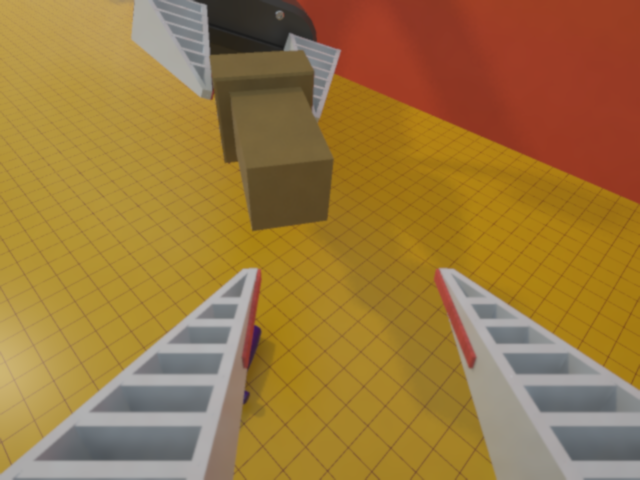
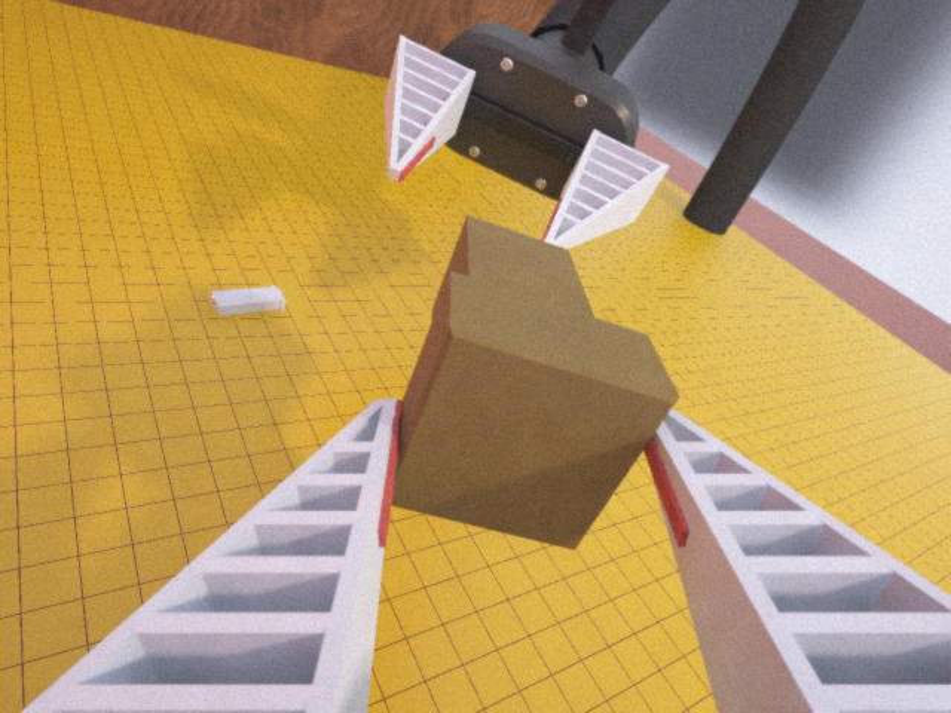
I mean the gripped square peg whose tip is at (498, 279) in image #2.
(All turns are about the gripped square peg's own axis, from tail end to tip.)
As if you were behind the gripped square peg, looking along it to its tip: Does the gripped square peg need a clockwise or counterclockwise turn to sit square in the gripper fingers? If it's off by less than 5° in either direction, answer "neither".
counterclockwise
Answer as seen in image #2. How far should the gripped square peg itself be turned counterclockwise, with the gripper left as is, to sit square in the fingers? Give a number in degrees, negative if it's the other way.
20
